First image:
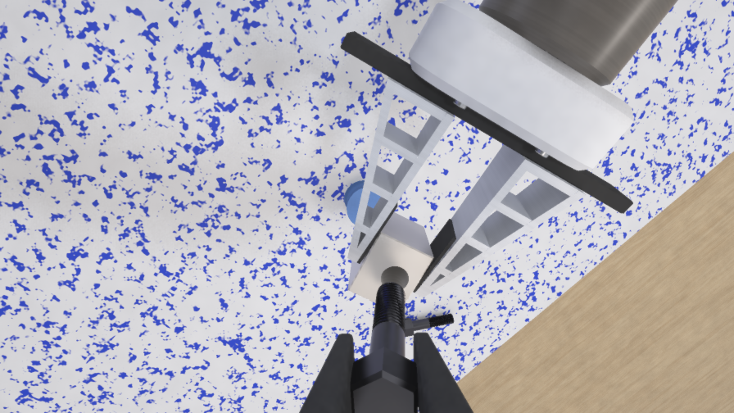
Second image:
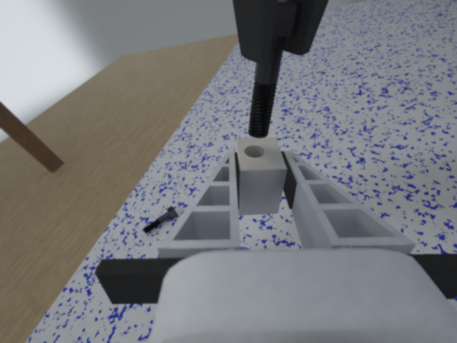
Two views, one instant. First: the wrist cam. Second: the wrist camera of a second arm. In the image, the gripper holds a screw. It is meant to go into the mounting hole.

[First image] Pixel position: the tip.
(390, 293)
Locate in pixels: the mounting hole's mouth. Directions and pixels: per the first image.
(394, 278)
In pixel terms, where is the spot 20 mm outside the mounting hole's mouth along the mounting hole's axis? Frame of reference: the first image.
(396, 302)
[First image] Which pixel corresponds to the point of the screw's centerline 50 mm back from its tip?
(385, 376)
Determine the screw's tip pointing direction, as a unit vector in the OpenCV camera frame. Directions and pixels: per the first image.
[0.11, -0.30, 0.95]
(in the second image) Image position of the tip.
(257, 133)
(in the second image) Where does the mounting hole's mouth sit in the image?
(254, 151)
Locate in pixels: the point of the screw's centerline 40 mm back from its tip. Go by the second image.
(269, 58)
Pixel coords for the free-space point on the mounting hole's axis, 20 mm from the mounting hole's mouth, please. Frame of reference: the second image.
(257, 121)
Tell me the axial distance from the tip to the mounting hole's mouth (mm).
11.4 mm
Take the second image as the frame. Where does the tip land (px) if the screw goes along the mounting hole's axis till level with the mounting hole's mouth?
(256, 149)
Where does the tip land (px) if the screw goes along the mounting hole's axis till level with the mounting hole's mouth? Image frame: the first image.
(390, 280)
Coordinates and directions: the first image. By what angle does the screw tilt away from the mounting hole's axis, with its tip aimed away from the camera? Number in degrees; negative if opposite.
0
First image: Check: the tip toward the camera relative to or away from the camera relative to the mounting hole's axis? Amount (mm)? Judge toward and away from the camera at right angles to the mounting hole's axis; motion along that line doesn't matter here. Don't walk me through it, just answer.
Away, 0.8 mm
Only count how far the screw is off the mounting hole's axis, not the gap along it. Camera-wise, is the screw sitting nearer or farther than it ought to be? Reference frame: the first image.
farther
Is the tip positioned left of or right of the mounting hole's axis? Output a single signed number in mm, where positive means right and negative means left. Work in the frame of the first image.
-2.2
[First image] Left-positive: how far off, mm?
2.2 mm
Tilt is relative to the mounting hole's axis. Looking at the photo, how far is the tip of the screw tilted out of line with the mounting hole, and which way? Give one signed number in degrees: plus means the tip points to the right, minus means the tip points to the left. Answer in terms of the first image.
4°
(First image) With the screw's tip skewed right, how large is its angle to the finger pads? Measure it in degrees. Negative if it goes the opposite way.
4
